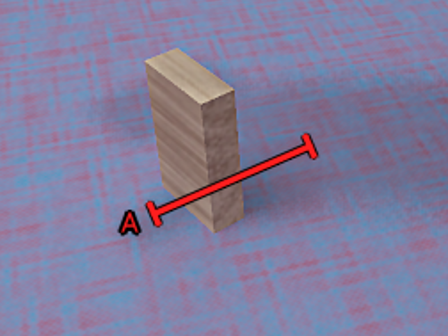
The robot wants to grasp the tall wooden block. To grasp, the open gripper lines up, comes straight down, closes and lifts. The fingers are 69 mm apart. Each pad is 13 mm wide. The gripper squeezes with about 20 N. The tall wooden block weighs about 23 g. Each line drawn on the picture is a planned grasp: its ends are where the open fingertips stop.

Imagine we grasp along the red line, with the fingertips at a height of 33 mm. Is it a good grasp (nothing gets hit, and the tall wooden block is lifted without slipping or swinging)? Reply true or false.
false
